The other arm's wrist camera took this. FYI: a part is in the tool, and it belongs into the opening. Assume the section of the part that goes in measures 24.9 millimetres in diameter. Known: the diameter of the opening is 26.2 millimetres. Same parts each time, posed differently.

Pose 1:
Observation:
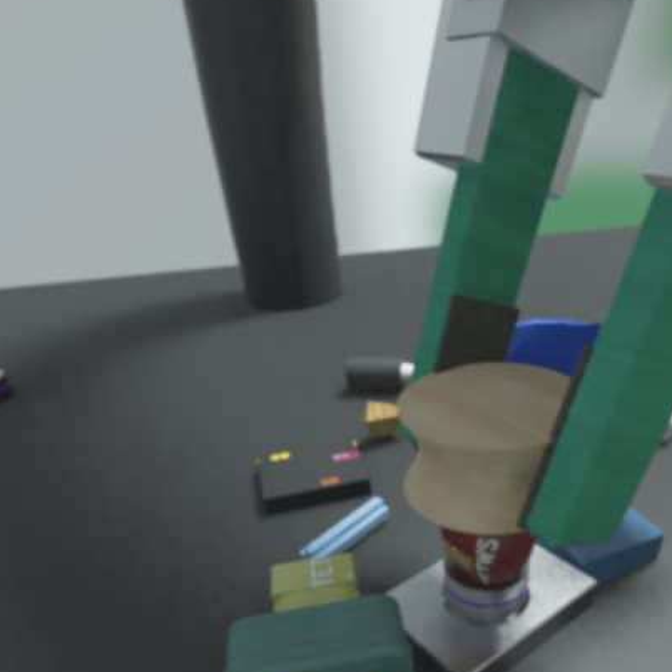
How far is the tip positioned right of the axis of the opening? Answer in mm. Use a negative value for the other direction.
0.0
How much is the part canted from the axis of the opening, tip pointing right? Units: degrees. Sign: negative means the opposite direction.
0
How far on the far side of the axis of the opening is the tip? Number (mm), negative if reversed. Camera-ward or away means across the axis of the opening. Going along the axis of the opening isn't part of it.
0.0
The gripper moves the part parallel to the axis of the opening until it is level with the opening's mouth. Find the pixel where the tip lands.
(485, 593)
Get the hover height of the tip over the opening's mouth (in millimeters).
0.5 mm

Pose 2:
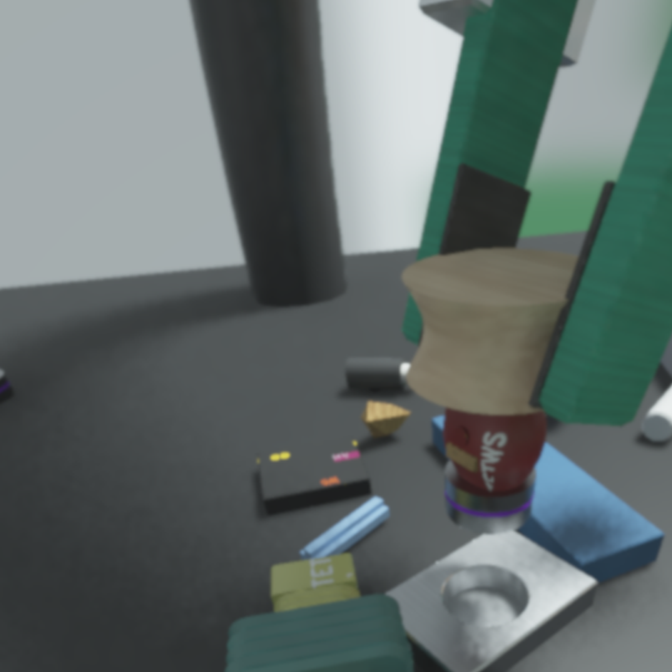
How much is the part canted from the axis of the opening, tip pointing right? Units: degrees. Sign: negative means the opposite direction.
-2
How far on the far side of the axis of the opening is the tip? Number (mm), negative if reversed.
+10.3
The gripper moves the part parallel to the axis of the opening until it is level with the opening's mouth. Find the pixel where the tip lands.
(485, 571)
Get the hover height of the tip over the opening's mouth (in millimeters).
24.1 mm

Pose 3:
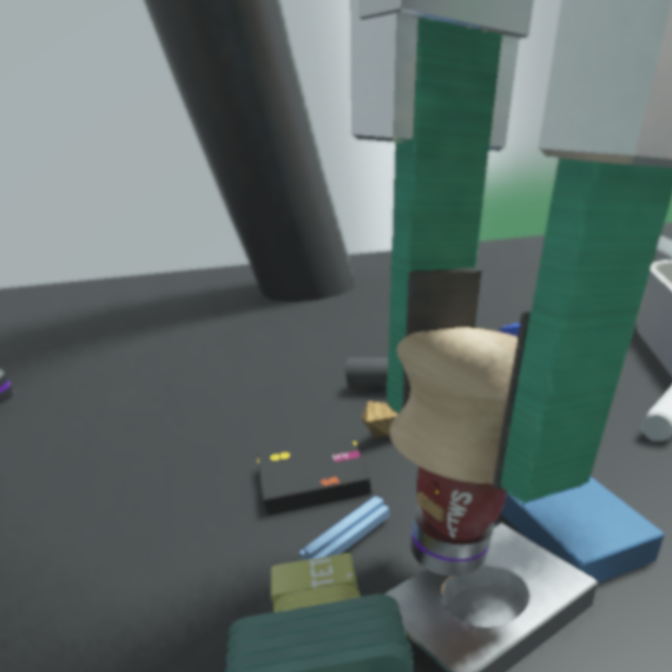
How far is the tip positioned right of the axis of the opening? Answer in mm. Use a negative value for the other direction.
-11.7
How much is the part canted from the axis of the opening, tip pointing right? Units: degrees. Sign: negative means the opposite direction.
-10
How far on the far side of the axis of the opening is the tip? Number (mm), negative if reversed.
+14.9
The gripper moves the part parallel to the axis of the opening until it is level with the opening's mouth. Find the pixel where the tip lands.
(448, 561)
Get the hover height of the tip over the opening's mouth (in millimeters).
4.5 mm
